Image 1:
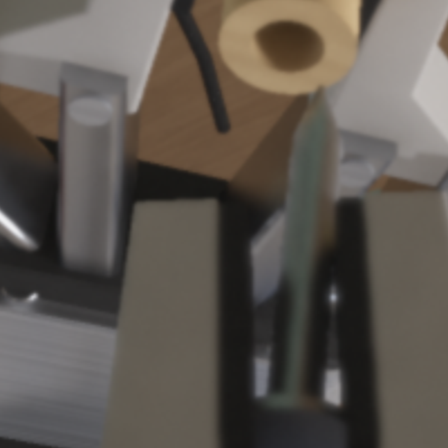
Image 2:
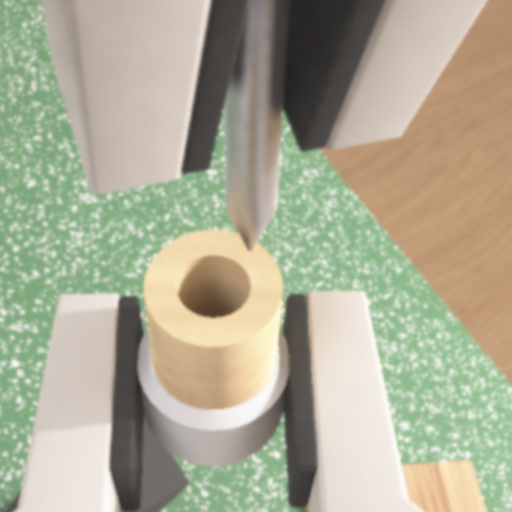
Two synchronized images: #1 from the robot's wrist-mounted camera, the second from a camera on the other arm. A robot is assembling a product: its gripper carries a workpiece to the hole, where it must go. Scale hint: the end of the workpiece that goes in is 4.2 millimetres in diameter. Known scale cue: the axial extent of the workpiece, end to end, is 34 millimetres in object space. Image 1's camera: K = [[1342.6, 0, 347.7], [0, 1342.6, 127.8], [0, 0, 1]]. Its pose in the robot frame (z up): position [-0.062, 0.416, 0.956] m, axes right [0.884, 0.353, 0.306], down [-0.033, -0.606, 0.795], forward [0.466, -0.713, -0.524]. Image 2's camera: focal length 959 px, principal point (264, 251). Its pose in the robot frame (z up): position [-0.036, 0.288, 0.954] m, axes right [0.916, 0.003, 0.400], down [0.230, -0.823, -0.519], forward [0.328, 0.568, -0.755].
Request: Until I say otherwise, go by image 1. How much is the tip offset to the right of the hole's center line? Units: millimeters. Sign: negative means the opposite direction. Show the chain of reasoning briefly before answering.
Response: Tip at (321, 87), hole at (288, 46)
Gap along the axis ≈ 4.6 mm
Pushed straight in, it lands at (324, 49)
Its miss has a component of 36.5 px to the right
Scale that way ≈ 11.28 px/mm
Offset = 36.5 / 11.28 = 3.2 mm
So: 3.2

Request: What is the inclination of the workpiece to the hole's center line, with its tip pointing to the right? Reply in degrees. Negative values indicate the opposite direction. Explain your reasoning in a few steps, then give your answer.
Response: Tip at (321, 87)
30 mm back along its center line: (295, 393)
If it were straight, that would be at (302, 393)
The difference has a component of 6.9 px to the left
At about 13.94 px/mm, that's 6.9 / 13.94 = 0.5 mm
Its rear end leans asin(0.5 / 30) = 1° that way, so its tip points to the right
So: 1

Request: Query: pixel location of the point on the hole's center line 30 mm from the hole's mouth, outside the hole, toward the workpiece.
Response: (262, 336)

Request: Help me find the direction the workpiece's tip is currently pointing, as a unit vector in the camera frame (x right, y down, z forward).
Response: [0.05, -0.75, 0.66]

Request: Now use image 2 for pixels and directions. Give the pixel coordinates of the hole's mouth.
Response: (213, 285)

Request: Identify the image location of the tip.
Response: (250, 248)

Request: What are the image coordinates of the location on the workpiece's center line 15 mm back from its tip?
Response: (252, 130)

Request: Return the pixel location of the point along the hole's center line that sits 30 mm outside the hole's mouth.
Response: (212, 29)

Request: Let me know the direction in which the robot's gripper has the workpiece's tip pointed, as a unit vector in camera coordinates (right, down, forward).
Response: [-0.03, 0.56, 0.83]

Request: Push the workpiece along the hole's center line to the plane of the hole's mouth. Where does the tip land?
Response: (248, 277)
